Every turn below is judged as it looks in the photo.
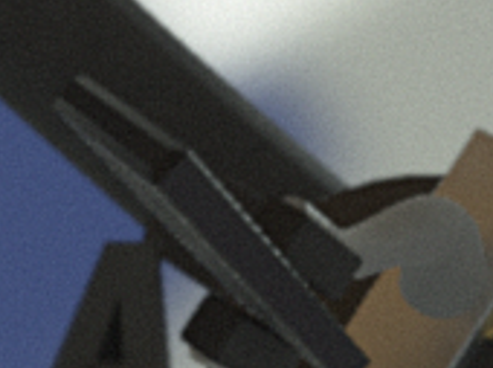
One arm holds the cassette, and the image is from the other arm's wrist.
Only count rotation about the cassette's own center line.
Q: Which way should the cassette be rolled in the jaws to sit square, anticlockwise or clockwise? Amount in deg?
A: anticlockwise, 5°
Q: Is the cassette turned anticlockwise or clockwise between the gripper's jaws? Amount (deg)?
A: clockwise, 5°
